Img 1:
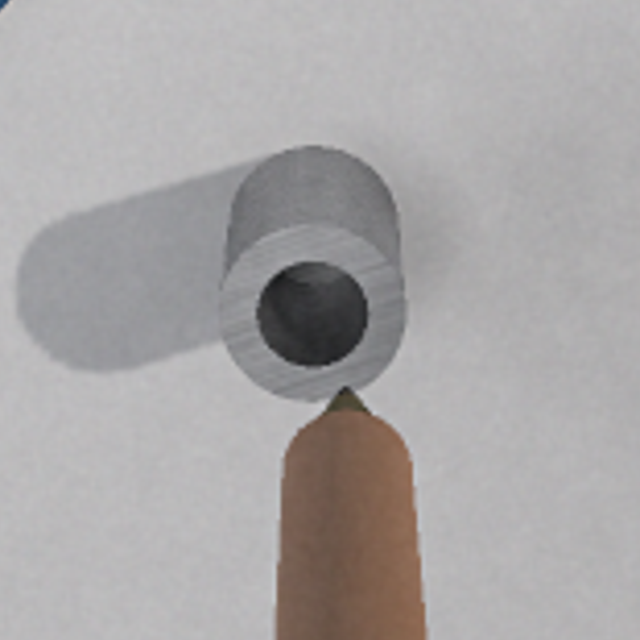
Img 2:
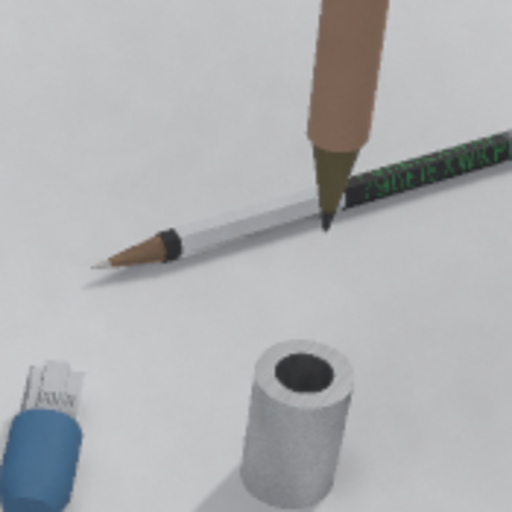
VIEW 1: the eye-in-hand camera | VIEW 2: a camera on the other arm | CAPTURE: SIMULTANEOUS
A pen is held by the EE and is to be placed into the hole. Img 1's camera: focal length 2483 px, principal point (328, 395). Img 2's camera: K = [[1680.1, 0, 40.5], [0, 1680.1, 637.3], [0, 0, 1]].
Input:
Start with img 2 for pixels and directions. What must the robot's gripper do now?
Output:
Shift the pen 1 mm right and 5 mm towards the camera. Then guide it straight in.
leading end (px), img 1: (345, 391)
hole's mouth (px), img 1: (312, 314)
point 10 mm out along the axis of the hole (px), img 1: (312, 350)
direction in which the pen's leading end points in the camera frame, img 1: [0.00, -0.33, 0.94]
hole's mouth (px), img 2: (304, 373)
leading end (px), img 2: (325, 230)
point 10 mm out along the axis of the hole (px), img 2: (311, 333)
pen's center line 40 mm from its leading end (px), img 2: (352, 23)
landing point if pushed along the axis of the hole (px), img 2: (304, 356)
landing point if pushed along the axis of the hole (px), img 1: (343, 280)
